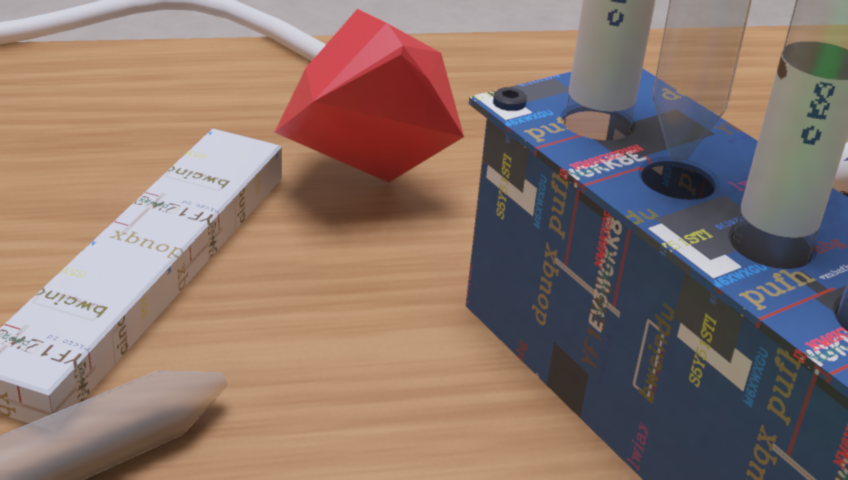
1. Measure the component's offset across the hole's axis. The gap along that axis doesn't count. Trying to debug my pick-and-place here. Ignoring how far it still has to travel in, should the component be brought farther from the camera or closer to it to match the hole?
Farther

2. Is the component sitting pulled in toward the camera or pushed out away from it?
Pulled in toward the camera, 2 mm.

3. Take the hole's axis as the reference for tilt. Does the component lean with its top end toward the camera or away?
toward

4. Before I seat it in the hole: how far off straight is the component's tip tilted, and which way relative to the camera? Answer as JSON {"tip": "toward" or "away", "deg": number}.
{"tip": "away", "deg": 2}

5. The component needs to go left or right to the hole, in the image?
Right

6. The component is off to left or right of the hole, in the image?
Left

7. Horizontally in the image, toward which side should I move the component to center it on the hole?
The right.
